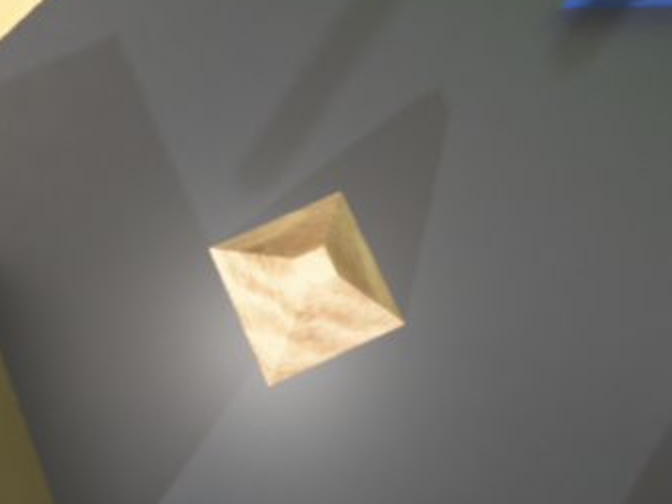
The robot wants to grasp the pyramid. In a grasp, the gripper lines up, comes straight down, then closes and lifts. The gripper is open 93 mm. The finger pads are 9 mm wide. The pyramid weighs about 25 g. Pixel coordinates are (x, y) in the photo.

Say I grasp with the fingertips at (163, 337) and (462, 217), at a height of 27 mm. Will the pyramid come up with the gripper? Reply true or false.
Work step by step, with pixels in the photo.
Way in: clear.
The fingers overlap it by 19 mm from their tips.
Width at the pads: 23 mm
Once gripped, the pads press on it about 25° from head-on.
Weight: about 25 g
Center of mass: (308, 281), 1 mm horizontally from the middle of where it's gripped
The pads can hold that.
Answer: true
